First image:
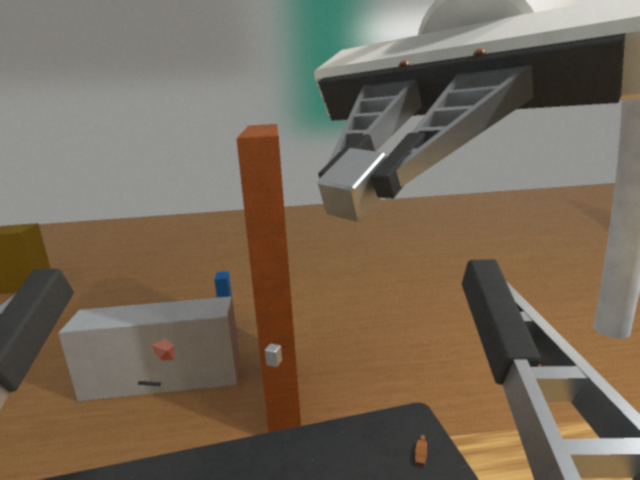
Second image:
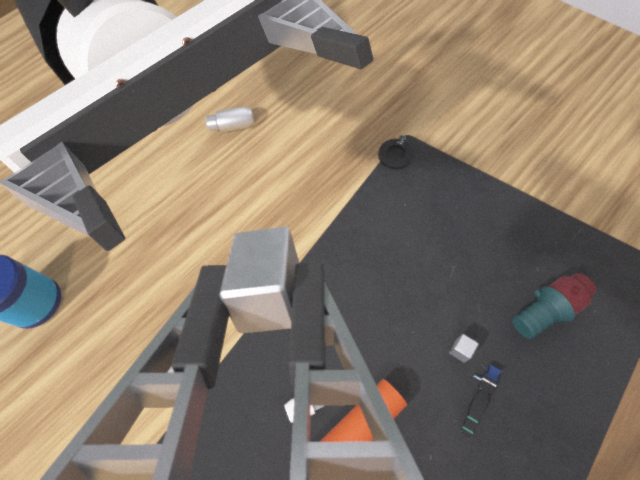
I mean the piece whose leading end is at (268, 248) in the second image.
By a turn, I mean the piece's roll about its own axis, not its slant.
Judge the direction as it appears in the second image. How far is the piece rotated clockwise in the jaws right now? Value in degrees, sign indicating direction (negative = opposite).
-8
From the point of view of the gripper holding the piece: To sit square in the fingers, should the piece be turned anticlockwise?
No
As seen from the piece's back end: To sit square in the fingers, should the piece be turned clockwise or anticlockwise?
Clockwise
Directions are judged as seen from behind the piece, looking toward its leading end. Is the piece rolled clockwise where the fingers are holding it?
No
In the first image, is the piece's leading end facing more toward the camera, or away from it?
Toward
